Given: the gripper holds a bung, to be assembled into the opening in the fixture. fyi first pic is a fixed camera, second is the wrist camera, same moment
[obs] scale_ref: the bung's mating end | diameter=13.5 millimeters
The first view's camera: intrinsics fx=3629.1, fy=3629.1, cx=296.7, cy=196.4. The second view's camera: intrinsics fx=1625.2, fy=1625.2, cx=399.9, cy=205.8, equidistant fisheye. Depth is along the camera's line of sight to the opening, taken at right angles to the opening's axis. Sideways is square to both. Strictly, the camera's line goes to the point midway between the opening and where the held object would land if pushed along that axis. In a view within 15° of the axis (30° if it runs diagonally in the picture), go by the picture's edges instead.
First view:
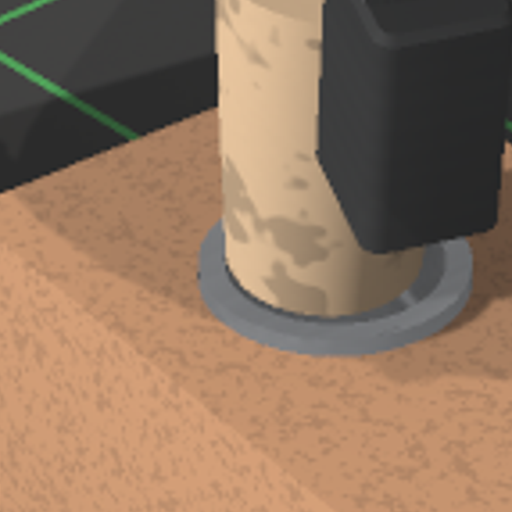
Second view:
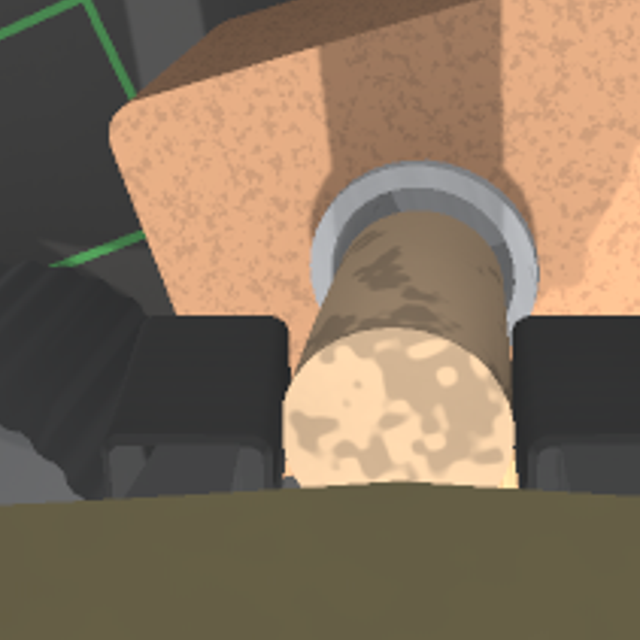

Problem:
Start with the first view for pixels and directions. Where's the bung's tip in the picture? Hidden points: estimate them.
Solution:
[324, 251]
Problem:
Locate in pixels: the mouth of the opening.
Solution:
[335, 259]
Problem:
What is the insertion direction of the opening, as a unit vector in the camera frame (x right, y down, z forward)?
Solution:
[0.00, 0.83, 0.55]
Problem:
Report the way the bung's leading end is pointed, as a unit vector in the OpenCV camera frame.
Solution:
[-0.03, 0.77, 0.63]
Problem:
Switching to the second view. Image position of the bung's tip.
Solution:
[420, 288]
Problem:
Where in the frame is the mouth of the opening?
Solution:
[422, 275]
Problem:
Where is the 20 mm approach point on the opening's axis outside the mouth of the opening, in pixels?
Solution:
[369, 396]
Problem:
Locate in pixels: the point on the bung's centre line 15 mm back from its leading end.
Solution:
[405, 378]
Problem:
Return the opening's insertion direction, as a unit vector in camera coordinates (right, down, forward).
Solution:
[0.18, -0.34, 0.92]
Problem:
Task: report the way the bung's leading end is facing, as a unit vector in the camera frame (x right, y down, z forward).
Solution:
[0.08, -0.35, 0.93]
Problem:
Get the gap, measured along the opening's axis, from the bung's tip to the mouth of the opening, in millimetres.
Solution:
0.8 mm
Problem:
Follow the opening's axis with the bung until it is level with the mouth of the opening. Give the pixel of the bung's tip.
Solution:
[422, 284]
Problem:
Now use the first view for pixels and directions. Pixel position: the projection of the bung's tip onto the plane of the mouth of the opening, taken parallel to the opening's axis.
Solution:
[324, 261]
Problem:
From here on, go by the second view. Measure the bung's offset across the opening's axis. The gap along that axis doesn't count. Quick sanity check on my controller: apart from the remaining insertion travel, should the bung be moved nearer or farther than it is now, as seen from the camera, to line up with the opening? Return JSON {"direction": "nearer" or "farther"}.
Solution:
{"direction": "nearer"}
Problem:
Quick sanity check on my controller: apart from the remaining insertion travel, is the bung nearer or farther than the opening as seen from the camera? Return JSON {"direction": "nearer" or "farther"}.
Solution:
{"direction": "farther"}
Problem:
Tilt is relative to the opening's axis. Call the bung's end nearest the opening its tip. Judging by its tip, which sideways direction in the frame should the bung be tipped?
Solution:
Right
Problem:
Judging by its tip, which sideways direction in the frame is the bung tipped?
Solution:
Left
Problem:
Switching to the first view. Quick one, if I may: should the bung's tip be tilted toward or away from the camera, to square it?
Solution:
Toward
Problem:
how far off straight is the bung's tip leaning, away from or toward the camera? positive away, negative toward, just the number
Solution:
+6°
